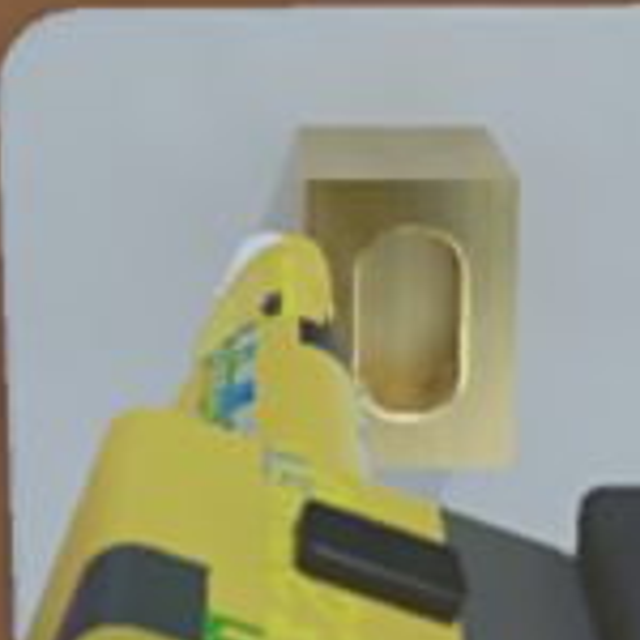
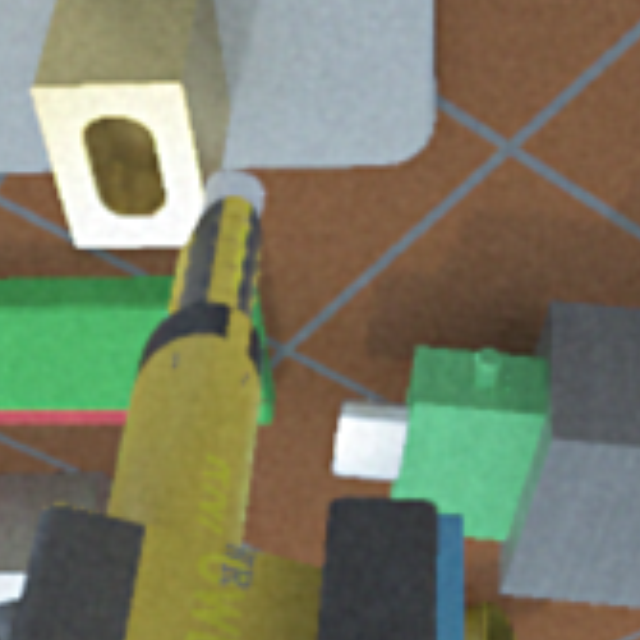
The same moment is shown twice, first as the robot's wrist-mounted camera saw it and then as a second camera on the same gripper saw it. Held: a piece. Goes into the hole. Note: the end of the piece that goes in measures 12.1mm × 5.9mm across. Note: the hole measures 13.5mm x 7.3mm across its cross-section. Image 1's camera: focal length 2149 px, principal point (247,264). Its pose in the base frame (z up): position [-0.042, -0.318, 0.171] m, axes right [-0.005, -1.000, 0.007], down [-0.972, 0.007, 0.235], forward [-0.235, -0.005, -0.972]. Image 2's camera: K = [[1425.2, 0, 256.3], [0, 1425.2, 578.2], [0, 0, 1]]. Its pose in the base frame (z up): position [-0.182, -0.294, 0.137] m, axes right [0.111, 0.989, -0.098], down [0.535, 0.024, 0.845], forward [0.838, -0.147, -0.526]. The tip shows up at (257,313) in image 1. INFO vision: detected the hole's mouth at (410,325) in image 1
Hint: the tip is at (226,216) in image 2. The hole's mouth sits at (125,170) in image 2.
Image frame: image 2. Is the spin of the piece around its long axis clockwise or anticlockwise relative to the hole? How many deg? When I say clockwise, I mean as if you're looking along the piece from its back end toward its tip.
clockwise, 21 deg
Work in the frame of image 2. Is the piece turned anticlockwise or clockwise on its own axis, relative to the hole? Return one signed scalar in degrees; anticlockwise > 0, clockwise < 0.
-21
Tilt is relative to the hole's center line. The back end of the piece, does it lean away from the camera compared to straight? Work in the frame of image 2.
No
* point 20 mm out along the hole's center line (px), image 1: (436,410)
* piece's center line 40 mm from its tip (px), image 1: (254,591)
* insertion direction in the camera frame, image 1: [-0.01, -0.24, 0.97]
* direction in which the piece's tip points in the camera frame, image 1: [0.01, -0.33, 0.94]
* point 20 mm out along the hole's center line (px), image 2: (95,313)
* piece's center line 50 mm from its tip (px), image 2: (160,604)
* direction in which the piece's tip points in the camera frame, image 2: [0.09, -0.79, 0.61]
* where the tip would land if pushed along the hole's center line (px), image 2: (231,184)
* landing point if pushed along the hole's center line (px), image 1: (256,296)
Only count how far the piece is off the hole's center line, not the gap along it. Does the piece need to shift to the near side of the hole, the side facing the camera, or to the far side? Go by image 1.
far
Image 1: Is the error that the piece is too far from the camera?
No
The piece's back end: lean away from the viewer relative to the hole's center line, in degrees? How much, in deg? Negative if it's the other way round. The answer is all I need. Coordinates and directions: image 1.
6
